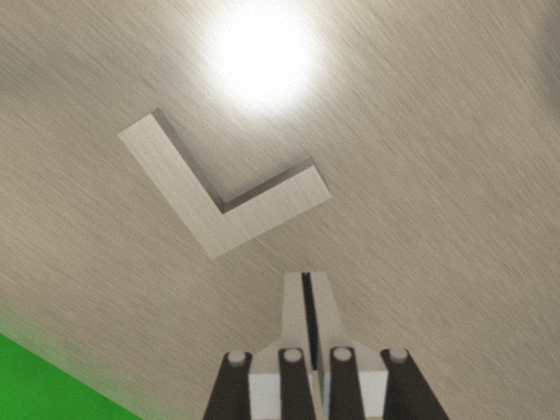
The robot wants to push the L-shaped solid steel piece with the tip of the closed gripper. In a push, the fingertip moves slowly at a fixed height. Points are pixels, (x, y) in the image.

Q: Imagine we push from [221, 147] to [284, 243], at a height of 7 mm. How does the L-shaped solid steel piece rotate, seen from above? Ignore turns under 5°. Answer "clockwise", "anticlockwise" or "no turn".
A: clockwise

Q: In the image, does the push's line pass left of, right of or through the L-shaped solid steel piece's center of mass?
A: Right of it

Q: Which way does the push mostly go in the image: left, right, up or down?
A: down
